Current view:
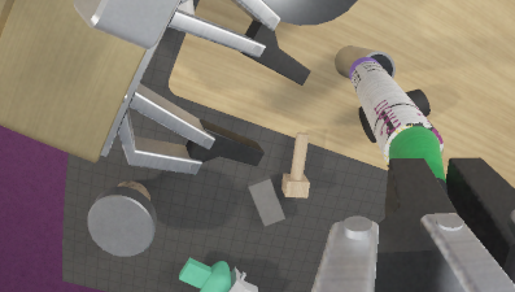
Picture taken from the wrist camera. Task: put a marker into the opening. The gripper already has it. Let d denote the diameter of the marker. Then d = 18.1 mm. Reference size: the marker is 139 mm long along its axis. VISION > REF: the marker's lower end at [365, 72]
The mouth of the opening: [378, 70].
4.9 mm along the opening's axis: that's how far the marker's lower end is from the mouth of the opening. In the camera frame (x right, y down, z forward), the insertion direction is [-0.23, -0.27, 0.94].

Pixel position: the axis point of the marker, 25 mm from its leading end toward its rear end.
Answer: [372, 83]

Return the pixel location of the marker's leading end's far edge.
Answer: [378, 77]

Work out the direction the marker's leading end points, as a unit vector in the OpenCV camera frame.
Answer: [0.00, -0.35, 0.94]

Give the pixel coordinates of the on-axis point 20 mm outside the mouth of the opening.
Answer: [392, 75]

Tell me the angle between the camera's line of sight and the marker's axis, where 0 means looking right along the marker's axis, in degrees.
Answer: 14

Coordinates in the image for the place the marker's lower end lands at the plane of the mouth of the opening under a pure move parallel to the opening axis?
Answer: [362, 71]

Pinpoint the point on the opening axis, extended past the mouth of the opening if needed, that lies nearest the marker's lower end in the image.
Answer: [381, 71]

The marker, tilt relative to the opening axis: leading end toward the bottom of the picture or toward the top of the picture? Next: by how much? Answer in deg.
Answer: 8° up

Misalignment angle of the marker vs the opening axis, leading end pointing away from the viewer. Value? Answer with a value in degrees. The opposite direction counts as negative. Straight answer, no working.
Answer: 11

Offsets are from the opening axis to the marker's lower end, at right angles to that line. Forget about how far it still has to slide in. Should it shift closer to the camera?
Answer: No

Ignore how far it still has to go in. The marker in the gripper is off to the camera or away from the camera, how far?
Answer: To the camera, 9 mm.
